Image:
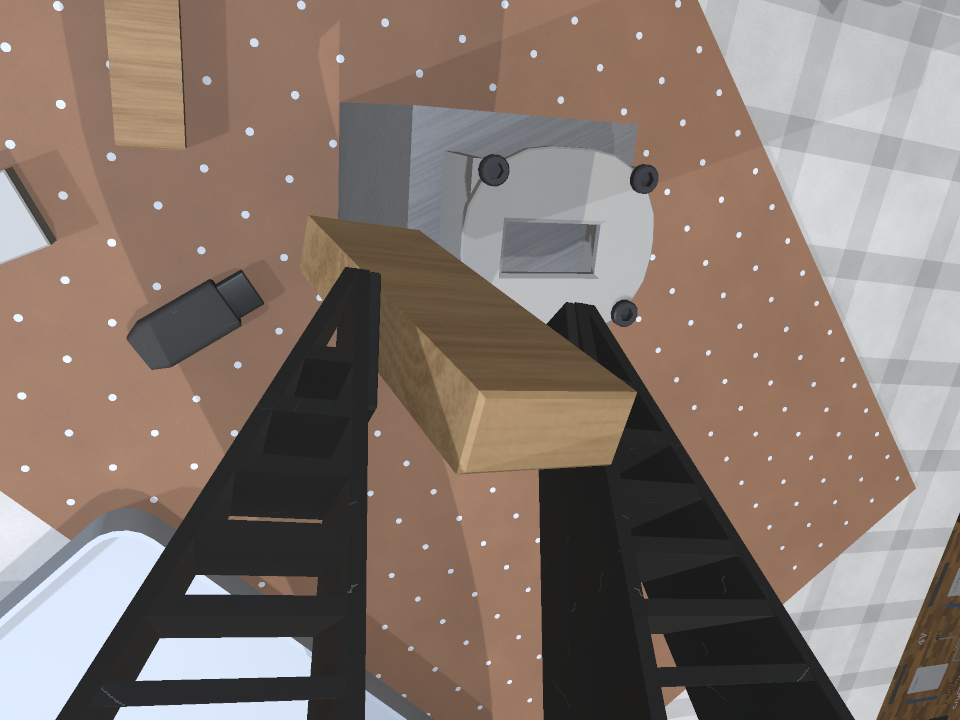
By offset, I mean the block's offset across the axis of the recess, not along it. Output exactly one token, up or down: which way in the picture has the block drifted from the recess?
up

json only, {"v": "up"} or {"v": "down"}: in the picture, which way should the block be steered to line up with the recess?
{"v": "down"}

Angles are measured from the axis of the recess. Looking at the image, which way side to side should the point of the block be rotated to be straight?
Right

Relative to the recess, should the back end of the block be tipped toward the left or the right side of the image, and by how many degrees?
Toward the left side, 8.4 degrees

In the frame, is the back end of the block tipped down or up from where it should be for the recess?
down

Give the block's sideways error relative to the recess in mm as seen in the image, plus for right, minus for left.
-43.7 mm

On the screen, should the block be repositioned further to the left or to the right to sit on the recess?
It should be repositioned further to the right.

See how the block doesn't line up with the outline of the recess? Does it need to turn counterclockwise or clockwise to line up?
counterclockwise

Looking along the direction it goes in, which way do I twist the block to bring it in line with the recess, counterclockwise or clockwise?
Twist it 7.8° counterclockwise.

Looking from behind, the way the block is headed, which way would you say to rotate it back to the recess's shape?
Counterclockwise.
